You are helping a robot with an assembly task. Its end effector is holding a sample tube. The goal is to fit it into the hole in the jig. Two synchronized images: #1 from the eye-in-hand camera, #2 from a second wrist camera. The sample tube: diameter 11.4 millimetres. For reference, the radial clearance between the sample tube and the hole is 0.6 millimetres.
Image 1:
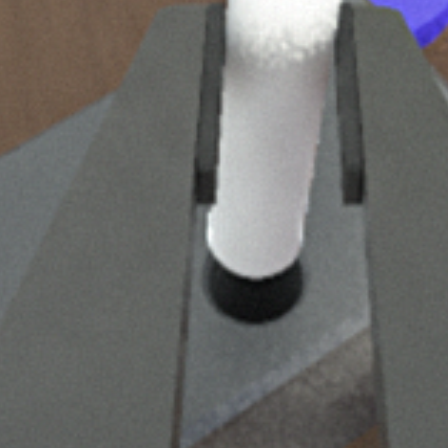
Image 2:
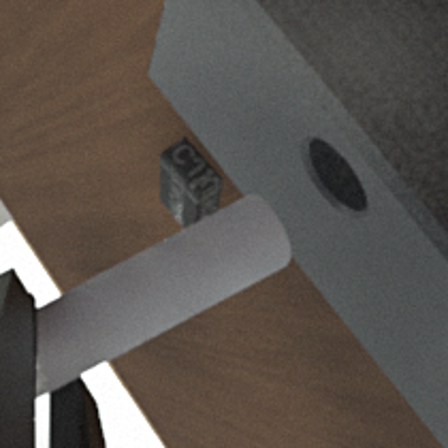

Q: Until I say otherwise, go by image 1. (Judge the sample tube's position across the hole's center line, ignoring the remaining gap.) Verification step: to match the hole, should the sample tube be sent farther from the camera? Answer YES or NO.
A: YES

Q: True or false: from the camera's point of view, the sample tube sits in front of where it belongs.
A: True

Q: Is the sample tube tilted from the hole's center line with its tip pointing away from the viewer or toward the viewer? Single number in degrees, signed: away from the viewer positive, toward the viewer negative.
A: -7

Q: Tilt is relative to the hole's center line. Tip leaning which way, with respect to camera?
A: Toward the camera.

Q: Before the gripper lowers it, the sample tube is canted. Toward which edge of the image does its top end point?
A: Right

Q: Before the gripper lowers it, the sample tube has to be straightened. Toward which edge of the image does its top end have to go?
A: Left
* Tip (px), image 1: (254, 241)
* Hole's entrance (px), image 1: (255, 276)
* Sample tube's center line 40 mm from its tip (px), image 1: (282, 18)
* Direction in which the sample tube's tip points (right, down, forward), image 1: [-0.08, 0.68, 0.73]
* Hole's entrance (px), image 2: (333, 178)
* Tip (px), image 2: (272, 227)
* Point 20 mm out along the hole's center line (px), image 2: (224, 257)
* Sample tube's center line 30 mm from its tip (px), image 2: (86, 327)
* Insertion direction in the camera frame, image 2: [0.81, -0.58, 0.12]
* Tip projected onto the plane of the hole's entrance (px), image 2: (338, 179)
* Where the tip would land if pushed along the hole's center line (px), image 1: (255, 285)

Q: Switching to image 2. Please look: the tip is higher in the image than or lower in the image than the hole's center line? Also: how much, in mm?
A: Lower, 1 mm
